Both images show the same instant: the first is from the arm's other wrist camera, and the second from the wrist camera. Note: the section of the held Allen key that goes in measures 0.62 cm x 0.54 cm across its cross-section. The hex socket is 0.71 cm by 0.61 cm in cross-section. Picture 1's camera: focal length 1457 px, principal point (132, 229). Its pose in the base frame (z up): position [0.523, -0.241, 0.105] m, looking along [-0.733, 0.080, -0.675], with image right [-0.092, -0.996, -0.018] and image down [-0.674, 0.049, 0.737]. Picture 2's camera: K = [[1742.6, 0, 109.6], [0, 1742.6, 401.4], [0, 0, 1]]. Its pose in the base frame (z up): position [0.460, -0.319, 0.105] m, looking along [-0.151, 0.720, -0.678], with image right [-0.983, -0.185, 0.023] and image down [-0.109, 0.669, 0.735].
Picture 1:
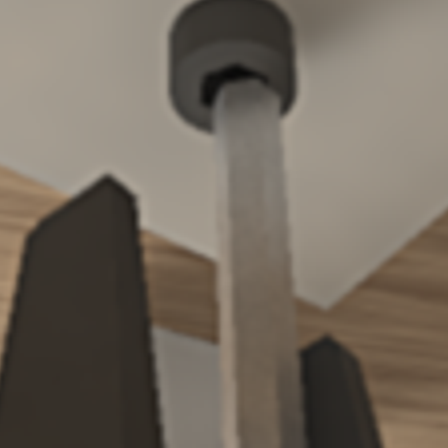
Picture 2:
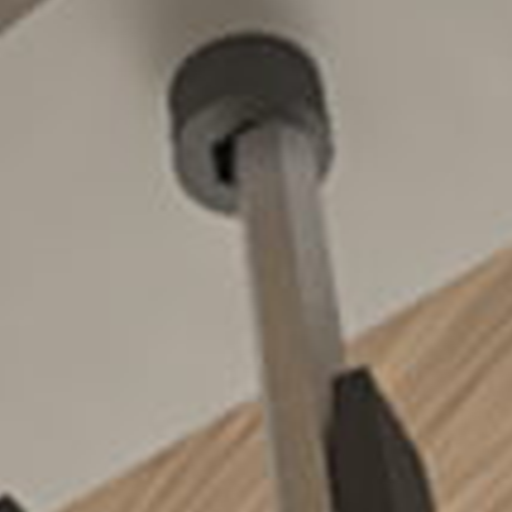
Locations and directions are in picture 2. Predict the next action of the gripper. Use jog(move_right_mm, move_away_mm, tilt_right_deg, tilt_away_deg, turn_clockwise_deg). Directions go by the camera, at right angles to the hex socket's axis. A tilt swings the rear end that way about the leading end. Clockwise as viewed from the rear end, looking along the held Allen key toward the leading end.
jog(-1.5, 0.7, 0, 0, -13)
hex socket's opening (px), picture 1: (233, 90)
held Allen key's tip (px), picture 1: (246, 100)
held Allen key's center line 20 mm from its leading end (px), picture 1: (254, 260)
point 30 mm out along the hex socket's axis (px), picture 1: (244, 345)
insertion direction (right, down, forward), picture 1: [0.02, -0.74, 0.68]
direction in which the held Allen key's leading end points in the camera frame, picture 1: [0.02, -0.74, 0.68]
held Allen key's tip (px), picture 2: (272, 149)
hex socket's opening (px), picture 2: (253, 157)
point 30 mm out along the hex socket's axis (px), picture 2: (290, 465)
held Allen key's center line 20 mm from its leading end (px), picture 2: (297, 342)
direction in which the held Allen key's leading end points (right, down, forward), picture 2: [-0.02, -0.74, 0.68]
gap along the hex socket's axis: 0.2 mm
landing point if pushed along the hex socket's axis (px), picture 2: (271, 147)
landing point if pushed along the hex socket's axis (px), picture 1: (246, 98)
